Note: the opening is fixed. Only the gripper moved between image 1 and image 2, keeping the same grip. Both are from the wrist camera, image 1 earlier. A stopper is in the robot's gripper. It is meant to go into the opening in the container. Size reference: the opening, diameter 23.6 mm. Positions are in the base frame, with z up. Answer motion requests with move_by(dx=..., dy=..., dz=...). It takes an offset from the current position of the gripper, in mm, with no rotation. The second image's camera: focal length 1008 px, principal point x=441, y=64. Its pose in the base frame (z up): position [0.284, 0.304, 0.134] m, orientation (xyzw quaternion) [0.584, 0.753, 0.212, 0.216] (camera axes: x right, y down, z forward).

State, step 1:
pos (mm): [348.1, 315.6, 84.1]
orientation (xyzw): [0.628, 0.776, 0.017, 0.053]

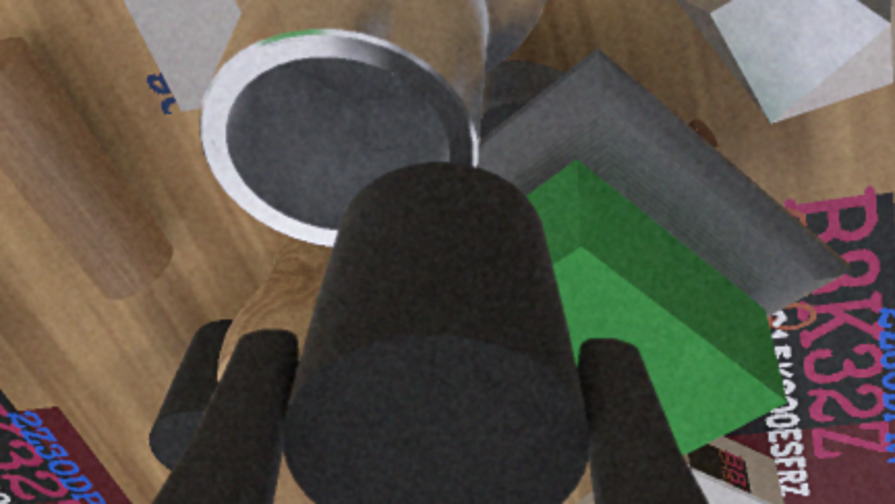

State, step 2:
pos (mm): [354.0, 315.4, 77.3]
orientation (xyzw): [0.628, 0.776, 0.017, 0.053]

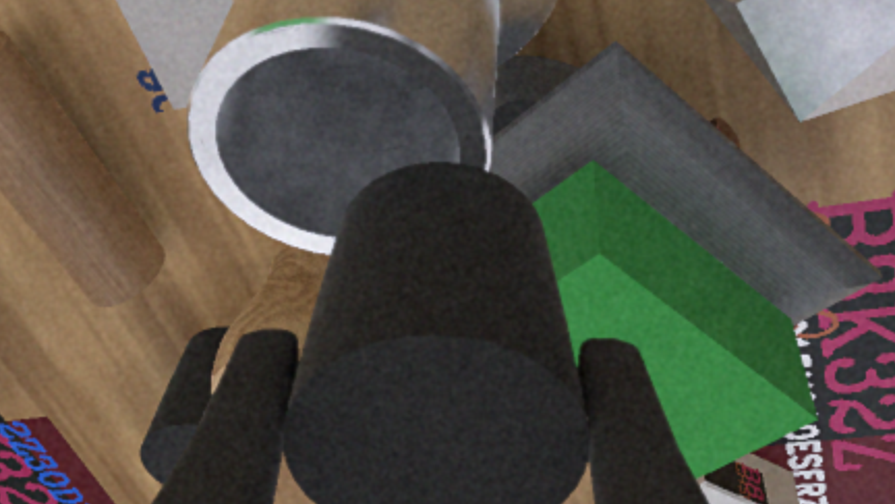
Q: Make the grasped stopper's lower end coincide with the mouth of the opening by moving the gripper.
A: move_by(dx=-8.4, dy=-12.3, dz=-1.3)
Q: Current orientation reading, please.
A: [0.628, 0.776, 0.017, 0.053]
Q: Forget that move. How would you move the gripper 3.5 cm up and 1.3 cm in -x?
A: move_by(dx=-13.0, dy=0.0, dz=35.0)
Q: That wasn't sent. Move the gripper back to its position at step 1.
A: move_by(dx=-5.9, dy=0.2, dz=6.8)
